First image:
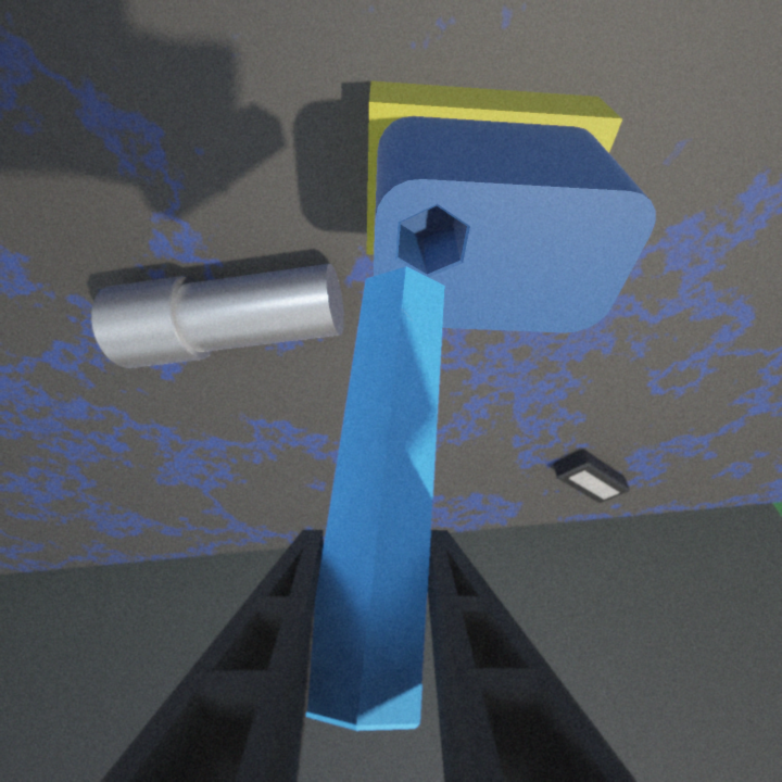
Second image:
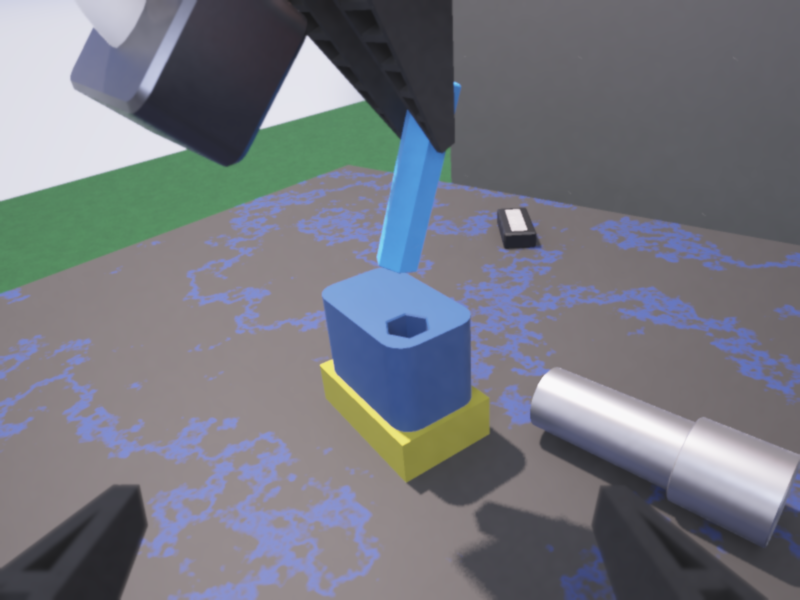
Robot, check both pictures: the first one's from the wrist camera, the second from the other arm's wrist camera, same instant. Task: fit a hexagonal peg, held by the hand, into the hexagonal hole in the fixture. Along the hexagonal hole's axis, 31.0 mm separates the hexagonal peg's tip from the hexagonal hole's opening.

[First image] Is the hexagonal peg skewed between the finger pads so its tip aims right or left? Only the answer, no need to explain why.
right
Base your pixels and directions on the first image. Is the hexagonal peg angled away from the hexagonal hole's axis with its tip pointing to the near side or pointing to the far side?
near side
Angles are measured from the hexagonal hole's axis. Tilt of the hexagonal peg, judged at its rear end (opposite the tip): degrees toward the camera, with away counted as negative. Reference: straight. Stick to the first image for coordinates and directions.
-15°
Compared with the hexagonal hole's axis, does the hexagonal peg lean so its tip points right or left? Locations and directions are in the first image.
right
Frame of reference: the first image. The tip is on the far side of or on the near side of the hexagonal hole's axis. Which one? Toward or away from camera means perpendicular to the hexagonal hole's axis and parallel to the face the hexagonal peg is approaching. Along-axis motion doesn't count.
near side
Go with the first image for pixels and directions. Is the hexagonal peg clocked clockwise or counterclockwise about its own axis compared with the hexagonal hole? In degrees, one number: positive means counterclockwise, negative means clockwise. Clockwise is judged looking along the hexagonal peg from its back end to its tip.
2
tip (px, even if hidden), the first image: (404, 294)
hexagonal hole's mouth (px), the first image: (431, 243)
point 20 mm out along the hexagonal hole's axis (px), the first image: (438, 294)
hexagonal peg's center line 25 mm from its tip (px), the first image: (390, 427)
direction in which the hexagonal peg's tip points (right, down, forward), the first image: [0.10, -0.89, 0.44]
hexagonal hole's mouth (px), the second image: (407, 325)
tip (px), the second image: (396, 265)
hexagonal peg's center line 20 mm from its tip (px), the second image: (408, 209)
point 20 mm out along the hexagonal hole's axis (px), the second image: (403, 279)
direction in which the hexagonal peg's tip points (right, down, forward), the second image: [-0.20, 0.89, 0.42]
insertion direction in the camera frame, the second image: [0.08, 0.86, 0.50]
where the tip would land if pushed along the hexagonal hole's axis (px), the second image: (403, 341)
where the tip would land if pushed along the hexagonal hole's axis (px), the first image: (400, 210)
